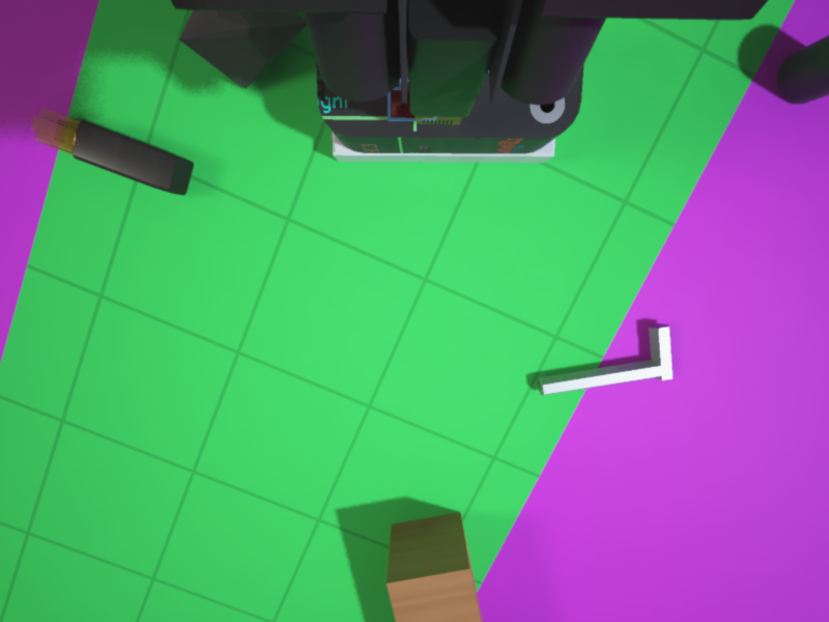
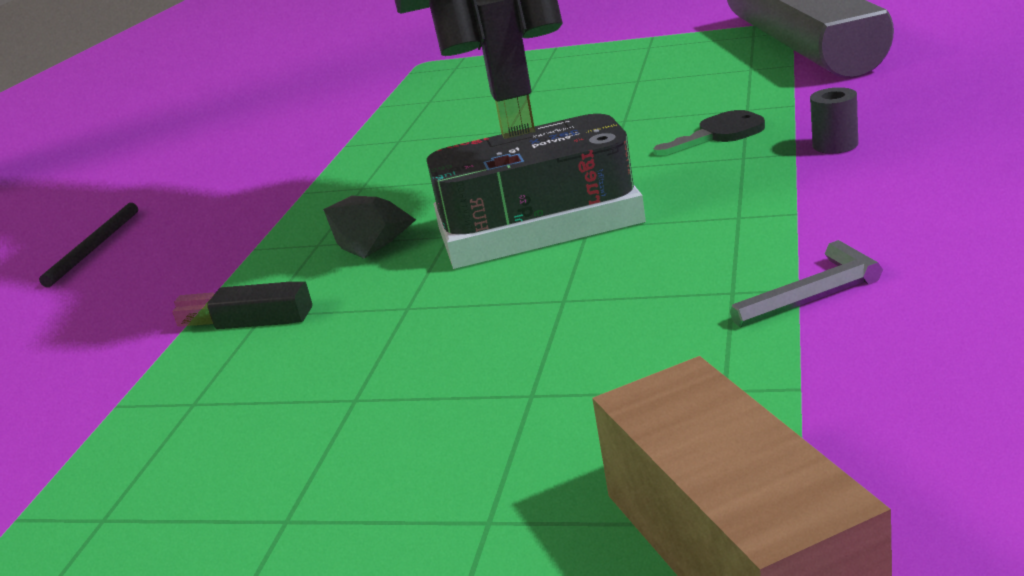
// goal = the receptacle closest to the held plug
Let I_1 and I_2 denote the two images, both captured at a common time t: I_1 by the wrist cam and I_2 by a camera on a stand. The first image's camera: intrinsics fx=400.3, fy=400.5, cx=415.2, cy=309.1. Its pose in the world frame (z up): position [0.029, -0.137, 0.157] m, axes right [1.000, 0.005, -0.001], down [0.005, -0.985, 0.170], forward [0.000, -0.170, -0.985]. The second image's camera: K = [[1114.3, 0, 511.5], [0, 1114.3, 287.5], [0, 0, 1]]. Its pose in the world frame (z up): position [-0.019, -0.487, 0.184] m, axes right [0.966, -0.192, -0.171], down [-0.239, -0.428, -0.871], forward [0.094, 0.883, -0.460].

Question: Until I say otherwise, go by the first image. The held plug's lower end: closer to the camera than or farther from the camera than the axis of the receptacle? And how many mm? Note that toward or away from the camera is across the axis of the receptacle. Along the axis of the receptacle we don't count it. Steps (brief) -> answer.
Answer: The first image: bottom at (437, 111), receptacle at (412, 104)
The second image: bottom at (518, 132), receptacle at (503, 161)
Let g be the gap along the axis, d the offset away from the first image's camera, and s the offset to the right in the first image
s ≈ 6.9 mm
In the first image it looks -1.8 mm out along the axis: 0.3 g + 0.95 d - 0.09 s = -1.8
In the second image it looks 9.3 mm out along the axis: 0.93 g + 0.36 d + 0.02 s = 9.3
Solving: g = 11.8 mm, d = -5.0 mm
Answer: 5.0 mm closer
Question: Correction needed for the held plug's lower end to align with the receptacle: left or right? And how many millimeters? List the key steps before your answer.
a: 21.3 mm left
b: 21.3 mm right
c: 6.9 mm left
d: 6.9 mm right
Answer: Bottom at (437, 111), receptacle at (412, 104)
Gap along the axis ≈ 11.6 mm
Pushed straight in, it lands at (435, 124)
Its miss has a component of 24.3 px right
Scale that way ≈ 3.5 px/mm
Offset = 24.3 / 3.5 = 6.9 mm
Answer: c
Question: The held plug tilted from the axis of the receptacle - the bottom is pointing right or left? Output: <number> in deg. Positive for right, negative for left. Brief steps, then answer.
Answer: Bottom at (437, 111)
30 mm back along its center line: (446, 59)
If it were straight, that would be at (446, 59)
The difference has a component of 0.0 px left
At about 5.41 px/mm, that's 0.0 / 5.41 = 0.0 mm
Its back end leans asin(0.0 / 30) = 0° that way
Answer: 0
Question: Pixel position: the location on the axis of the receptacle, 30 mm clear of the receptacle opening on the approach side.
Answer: (411, 56)
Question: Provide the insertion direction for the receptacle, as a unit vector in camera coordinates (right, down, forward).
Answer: [0.00, -0.17, 0.99]
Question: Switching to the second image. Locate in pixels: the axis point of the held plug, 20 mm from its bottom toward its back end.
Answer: (508, 80)
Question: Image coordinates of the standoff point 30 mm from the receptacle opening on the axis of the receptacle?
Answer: (489, 85)
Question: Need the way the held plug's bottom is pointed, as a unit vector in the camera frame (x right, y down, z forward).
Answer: [0.17, 0.87, 0.46]
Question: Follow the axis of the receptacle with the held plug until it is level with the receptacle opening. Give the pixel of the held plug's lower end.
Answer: (523, 162)
